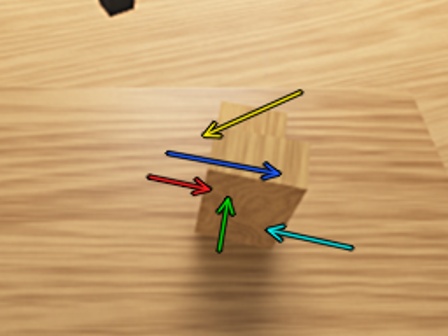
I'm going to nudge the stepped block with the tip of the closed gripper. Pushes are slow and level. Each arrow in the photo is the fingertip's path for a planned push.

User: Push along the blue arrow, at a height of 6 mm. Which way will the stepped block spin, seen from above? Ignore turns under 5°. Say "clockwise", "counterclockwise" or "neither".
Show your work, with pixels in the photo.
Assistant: The push goes from (168, 153) to (278, 173).
In the photo, it goes mostly right.
The center of mass is at (246, 180). Projected to the push's height, it's at (239, 199).
The push's line passes above the center of mass.
Pushing right, above the center of mass, turns it clockwise.
Answer: clockwise
